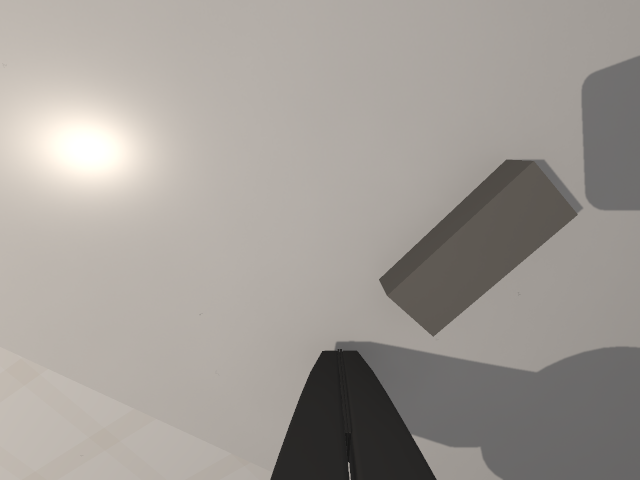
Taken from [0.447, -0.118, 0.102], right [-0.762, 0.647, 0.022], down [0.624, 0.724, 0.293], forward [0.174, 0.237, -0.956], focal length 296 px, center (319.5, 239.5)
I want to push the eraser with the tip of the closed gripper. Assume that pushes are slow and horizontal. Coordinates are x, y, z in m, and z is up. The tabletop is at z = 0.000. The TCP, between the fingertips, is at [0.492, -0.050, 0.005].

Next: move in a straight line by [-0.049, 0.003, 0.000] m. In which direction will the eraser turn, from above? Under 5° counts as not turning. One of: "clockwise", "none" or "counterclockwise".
counterclockwise

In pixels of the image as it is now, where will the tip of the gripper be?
[447, 293]

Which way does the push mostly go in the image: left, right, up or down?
right

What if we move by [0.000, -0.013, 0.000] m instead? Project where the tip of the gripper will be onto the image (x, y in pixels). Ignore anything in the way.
[317, 341]

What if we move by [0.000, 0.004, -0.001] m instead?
[344, 367]

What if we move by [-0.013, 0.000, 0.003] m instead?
[365, 350]
